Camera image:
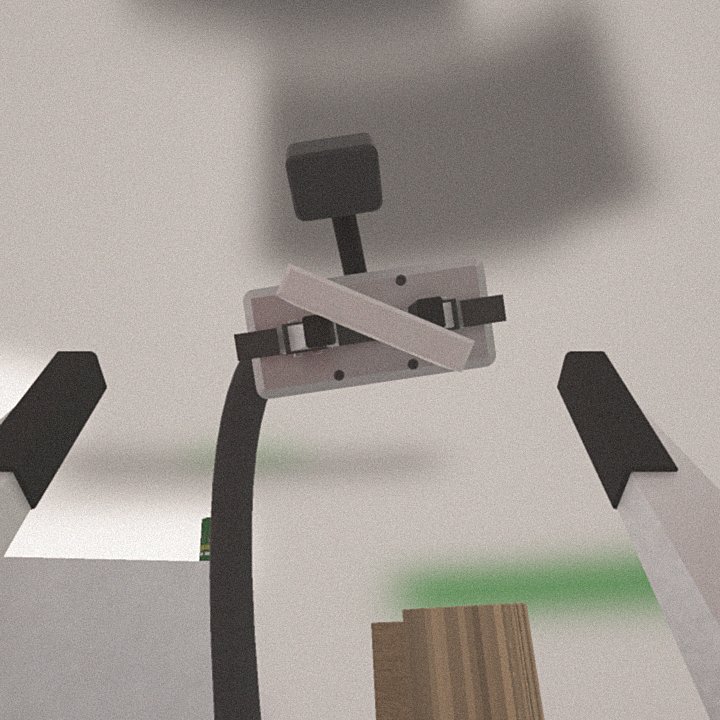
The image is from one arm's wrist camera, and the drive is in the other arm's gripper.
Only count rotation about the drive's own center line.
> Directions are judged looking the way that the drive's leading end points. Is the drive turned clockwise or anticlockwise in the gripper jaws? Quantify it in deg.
31 degrees anticlockwise
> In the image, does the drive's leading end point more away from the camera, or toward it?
Toward
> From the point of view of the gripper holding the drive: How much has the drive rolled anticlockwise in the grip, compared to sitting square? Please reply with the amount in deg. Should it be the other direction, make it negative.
31
